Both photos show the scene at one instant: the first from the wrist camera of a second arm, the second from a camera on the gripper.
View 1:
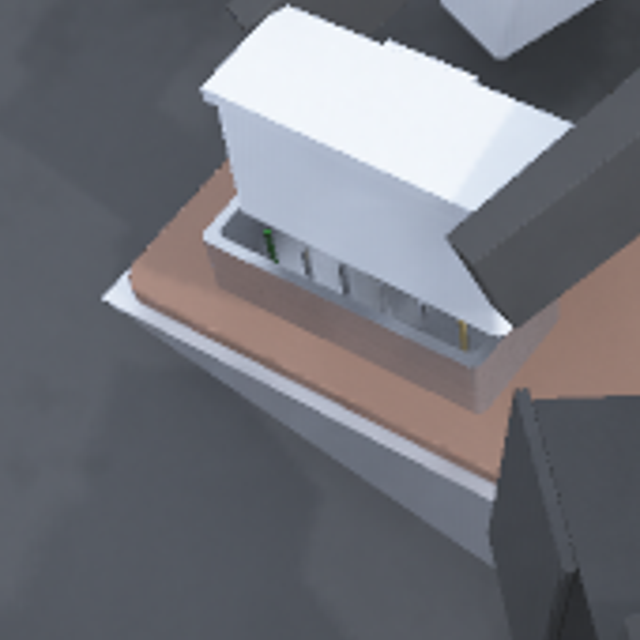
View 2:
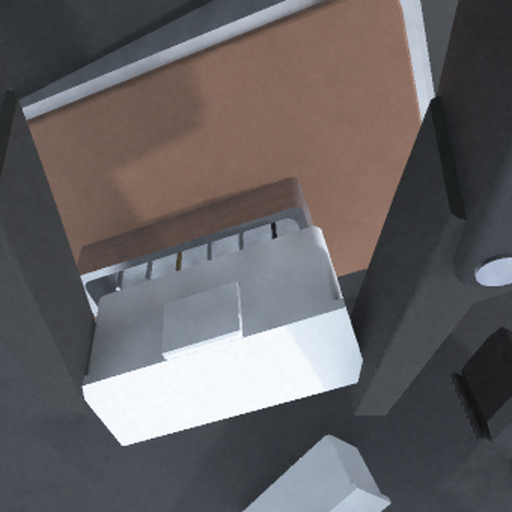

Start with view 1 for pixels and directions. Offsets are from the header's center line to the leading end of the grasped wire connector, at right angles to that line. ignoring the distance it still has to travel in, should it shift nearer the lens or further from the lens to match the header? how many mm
further from the lens, 2.2 mm
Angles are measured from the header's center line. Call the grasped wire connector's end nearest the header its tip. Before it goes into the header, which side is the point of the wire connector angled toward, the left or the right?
It's angled toward the left.
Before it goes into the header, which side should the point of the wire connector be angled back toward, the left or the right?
It should be angled back toward the right.
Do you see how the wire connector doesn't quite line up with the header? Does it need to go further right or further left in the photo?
It needs to go further left.
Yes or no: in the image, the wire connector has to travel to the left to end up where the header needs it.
Yes
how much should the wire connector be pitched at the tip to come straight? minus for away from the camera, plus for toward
+2°
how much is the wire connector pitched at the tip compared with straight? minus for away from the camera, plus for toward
-2°
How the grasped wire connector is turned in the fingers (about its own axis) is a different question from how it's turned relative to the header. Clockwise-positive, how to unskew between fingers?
+22°
